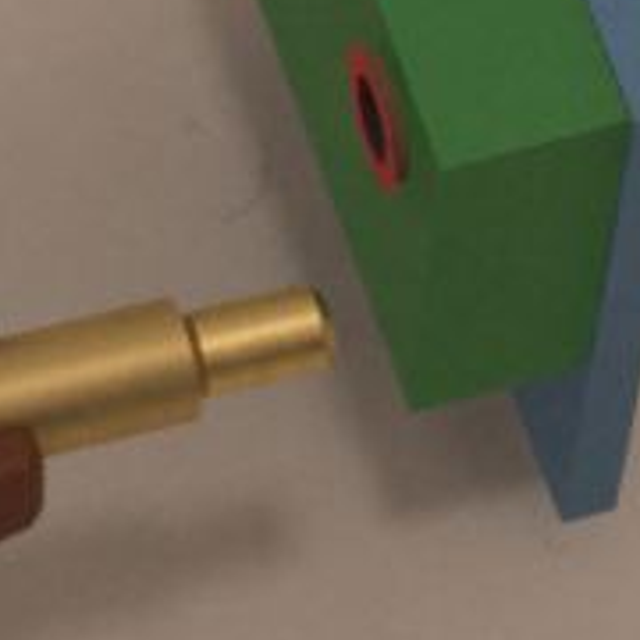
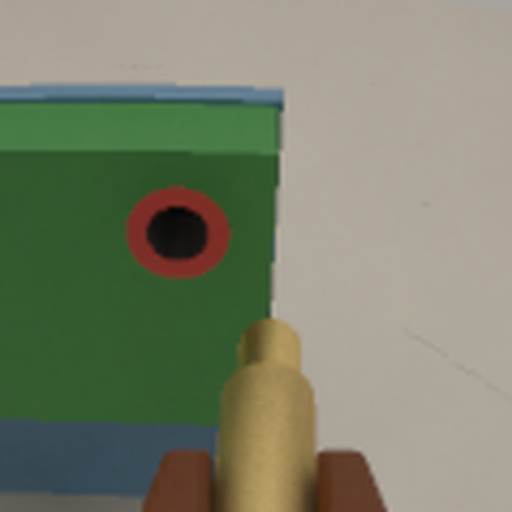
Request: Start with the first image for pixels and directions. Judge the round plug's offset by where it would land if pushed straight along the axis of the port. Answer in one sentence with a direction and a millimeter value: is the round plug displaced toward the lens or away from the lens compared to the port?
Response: It is displaced 4.2 mm away from the lens.

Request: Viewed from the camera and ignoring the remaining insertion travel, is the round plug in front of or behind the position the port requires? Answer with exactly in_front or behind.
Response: behind

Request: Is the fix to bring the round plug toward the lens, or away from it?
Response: Toward the lens, 4.2 mm.

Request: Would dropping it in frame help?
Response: No
